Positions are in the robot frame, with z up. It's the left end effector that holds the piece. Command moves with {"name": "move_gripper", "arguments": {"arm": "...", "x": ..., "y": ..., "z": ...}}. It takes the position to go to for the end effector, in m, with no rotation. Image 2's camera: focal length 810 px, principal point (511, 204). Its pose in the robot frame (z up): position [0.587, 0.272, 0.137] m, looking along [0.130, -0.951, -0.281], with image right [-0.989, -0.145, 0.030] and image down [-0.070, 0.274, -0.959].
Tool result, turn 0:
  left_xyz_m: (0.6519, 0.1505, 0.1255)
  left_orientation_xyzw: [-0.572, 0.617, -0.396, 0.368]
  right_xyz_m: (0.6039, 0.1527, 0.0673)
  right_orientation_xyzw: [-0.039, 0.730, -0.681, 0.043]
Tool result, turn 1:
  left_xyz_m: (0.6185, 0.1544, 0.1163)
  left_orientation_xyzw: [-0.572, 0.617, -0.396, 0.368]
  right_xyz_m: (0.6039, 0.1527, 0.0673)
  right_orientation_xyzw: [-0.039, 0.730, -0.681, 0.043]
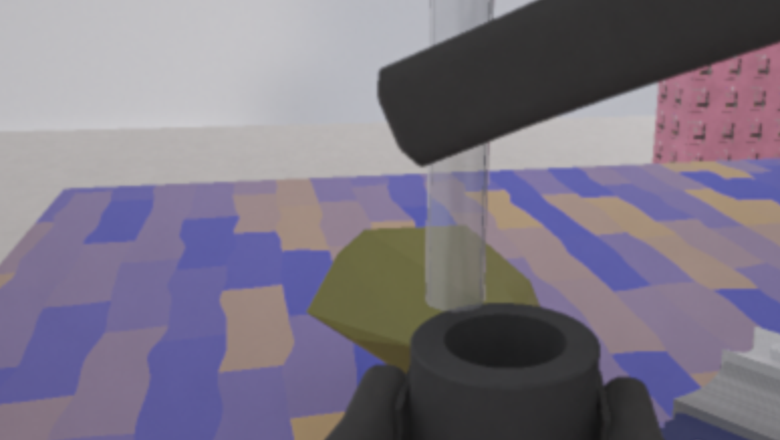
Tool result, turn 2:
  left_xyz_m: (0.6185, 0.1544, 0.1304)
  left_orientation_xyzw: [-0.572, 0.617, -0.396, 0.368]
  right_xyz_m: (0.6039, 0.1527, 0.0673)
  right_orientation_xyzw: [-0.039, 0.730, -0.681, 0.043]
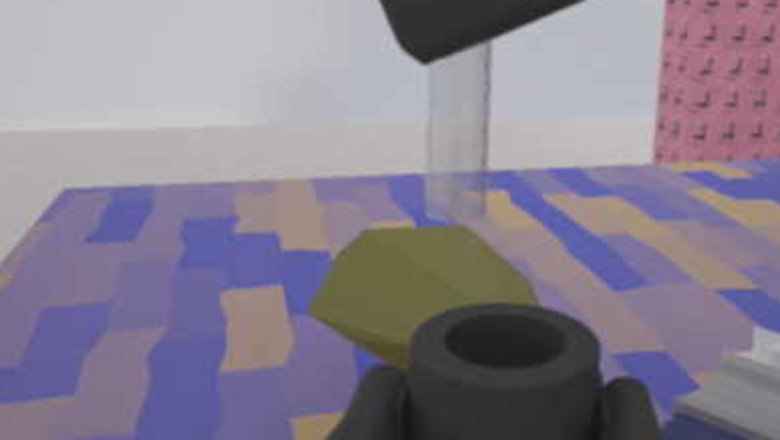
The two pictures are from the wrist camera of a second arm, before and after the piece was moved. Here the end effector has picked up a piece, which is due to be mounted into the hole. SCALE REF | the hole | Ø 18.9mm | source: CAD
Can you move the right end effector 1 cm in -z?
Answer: {"name": "move_gripper", "arguments": {"arm": "right", "x": 0.6039, "y": 0.1527, "z": 0.0573}}
